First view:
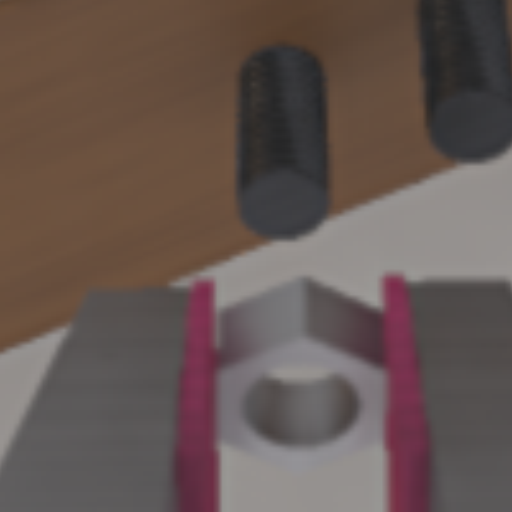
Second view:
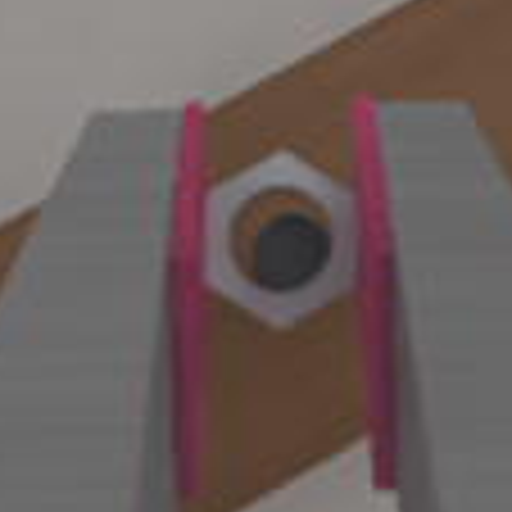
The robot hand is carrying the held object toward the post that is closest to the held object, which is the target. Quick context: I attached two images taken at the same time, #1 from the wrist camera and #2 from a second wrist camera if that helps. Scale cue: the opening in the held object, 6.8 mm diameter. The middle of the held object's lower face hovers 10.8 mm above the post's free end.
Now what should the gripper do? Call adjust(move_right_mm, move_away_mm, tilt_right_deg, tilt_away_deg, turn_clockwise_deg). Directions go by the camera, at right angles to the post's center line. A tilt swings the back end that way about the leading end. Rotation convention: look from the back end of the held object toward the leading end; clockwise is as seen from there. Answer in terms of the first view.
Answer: adjust(-0.8, -0.3, 0, 0, 0)
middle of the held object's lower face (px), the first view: (299, 341)
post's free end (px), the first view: (283, 208)
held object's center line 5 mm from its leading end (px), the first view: (301, 405)
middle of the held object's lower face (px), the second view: (280, 242)
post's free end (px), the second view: (292, 255)
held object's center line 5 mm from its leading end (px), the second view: (280, 239)
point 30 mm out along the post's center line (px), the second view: (294, 232)
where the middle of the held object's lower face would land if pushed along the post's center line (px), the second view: (280, 250)
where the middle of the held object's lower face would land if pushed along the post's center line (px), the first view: (297, 212)
